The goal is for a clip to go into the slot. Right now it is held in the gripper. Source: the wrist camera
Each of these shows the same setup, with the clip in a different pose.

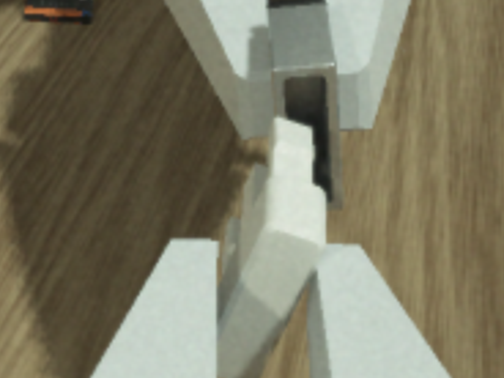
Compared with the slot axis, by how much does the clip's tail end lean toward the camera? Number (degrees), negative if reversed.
3
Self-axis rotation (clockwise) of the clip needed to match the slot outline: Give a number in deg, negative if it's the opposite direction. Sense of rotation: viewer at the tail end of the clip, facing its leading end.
-25

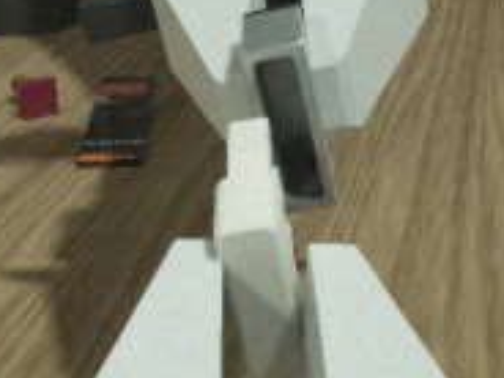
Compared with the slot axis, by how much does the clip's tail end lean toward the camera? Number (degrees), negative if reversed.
-8
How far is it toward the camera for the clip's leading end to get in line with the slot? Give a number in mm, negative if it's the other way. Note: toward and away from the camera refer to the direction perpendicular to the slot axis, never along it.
6
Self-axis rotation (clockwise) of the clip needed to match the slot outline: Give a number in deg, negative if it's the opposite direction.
-2

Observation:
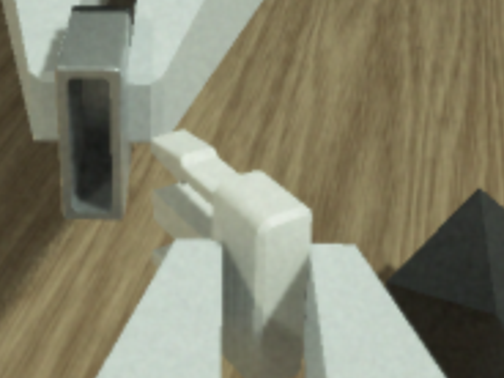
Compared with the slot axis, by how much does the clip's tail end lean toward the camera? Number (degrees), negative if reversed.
8
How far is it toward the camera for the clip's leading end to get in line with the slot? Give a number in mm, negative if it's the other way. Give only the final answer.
1
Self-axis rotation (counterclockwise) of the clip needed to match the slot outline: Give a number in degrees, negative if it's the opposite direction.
0

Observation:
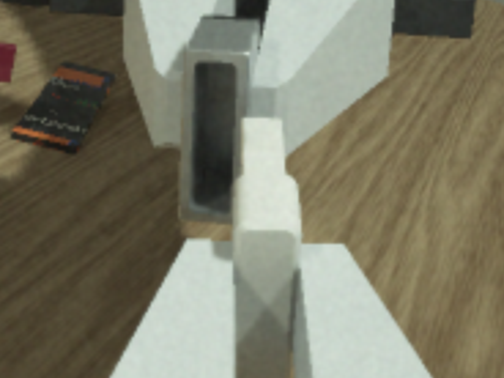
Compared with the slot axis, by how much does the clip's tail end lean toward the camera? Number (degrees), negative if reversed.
-10
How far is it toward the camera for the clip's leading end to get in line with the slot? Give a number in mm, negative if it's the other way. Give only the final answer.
4
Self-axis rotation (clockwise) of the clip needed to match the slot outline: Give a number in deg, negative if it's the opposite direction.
0

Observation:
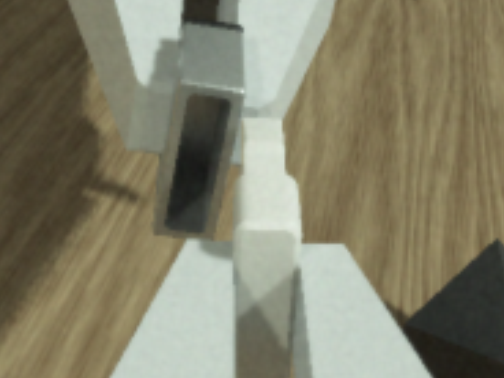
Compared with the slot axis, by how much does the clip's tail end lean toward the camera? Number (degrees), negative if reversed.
0
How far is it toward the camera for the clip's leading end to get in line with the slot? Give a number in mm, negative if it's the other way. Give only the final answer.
2
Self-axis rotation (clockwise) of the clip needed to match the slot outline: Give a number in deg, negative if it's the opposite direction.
8

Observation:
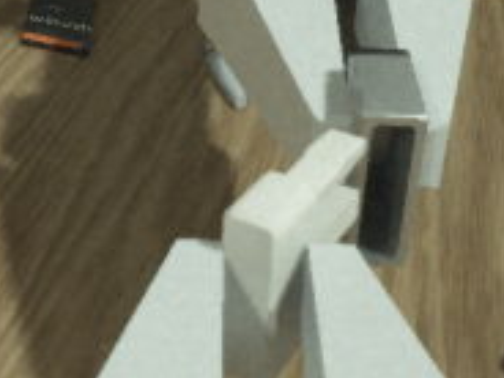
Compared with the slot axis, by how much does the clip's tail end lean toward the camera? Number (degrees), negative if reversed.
9
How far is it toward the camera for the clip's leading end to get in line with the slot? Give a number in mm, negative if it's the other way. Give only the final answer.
-5
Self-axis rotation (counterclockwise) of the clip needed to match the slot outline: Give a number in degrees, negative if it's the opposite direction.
-1
